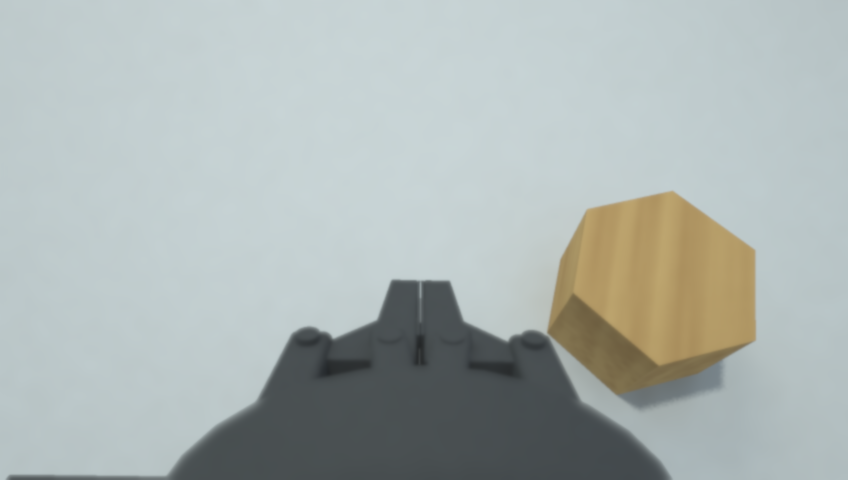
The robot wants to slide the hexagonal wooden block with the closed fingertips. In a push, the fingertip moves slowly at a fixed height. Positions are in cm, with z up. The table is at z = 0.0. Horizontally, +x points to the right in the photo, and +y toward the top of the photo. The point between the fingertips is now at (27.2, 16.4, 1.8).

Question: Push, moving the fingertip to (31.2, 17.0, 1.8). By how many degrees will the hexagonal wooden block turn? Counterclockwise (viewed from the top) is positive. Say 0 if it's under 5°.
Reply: 0

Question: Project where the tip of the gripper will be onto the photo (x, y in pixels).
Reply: (584, 281)
